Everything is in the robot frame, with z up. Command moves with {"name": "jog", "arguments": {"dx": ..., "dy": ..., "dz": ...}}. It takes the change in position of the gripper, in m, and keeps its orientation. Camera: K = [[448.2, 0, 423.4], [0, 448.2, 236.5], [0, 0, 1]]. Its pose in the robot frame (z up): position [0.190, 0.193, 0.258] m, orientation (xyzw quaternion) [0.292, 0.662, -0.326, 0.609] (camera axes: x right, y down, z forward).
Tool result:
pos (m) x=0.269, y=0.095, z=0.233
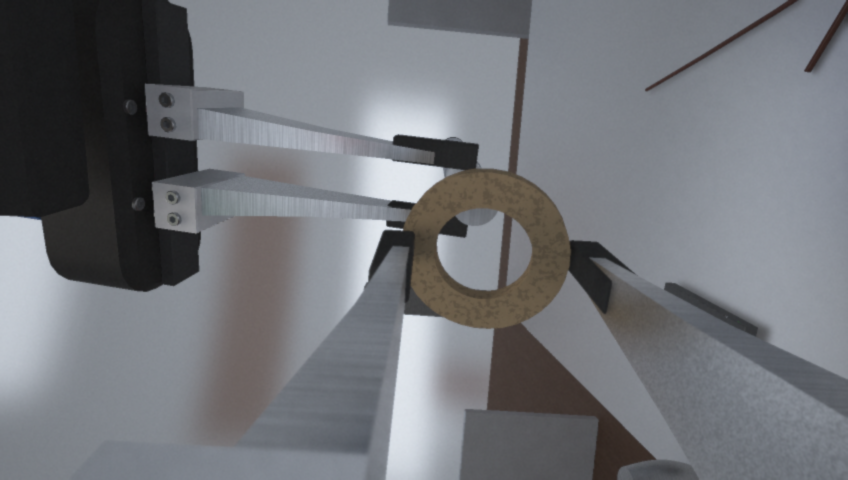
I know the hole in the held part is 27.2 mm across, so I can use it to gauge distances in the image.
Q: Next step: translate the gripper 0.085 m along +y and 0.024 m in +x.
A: {"name": "jog", "arguments": {"dx": 0.024, "dy": 0.085, "dz": 0.000}}
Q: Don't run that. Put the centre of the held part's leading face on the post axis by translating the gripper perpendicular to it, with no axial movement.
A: {"name": "jog", "arguments": {"dx": -0.008, "dy": -0.003, "dz": 0.002}}
